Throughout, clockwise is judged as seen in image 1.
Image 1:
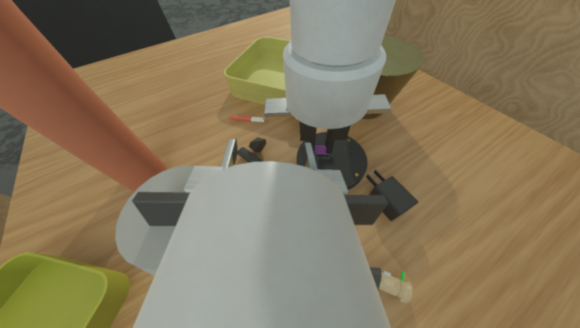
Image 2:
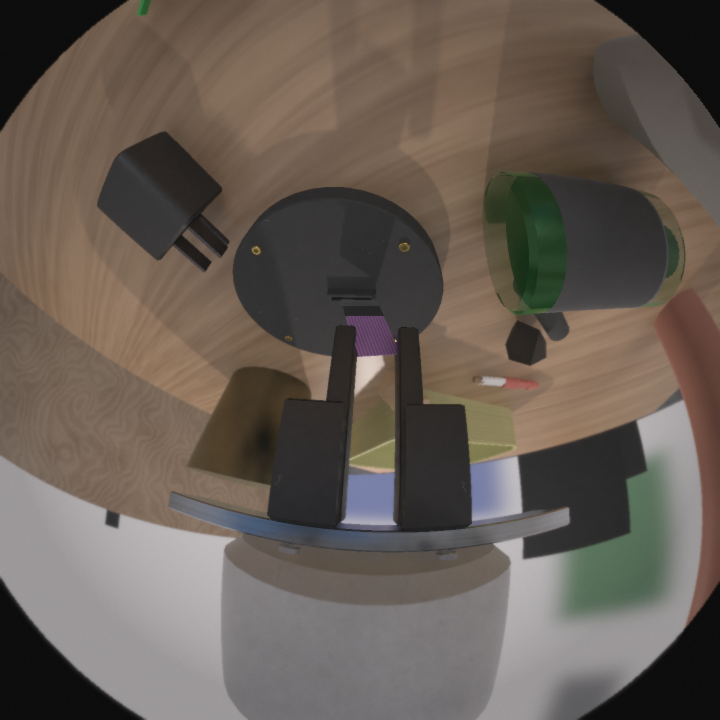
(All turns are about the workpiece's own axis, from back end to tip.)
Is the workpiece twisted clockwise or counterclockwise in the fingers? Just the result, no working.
clockwise
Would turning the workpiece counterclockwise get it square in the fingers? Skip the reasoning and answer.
yes
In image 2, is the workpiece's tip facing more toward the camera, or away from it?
away
